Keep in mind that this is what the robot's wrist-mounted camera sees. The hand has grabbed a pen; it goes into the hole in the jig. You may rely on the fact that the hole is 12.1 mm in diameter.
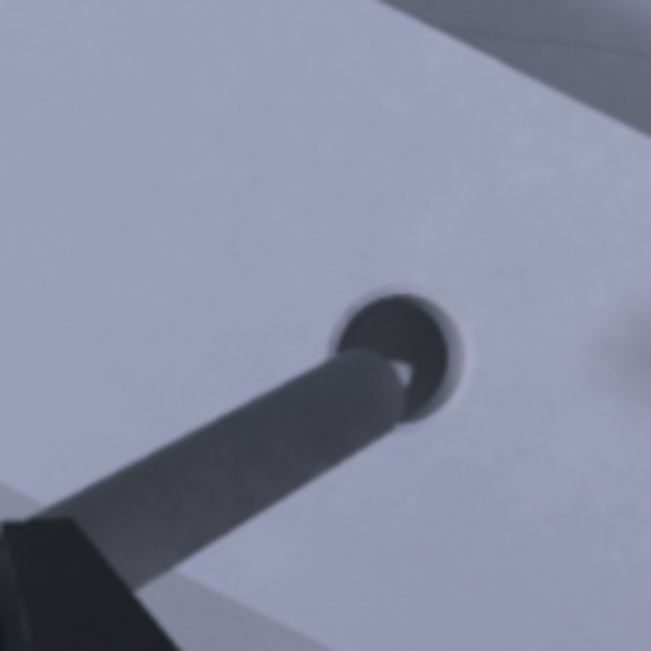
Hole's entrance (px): [400, 359]
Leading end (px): [407, 368]
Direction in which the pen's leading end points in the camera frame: [0.47, -0.35, 0.81]
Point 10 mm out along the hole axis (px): [407, 359]
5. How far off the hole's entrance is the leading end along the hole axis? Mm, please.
Unclear when looking along the axis: roughly 0 to 26 mm. A look from the side would help.
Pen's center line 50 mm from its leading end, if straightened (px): [455, 372]
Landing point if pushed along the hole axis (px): [393, 367]
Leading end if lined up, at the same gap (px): [415, 359]
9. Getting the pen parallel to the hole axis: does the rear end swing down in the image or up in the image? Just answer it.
Up
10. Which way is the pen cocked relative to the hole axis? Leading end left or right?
Right
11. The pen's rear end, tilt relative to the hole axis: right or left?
Left
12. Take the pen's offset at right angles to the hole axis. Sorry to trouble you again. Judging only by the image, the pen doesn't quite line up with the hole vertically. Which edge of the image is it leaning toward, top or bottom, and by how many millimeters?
Bottom, 0.8 mm
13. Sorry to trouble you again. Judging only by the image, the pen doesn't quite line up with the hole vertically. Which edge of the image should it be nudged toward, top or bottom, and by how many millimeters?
Top, 0.8 mm
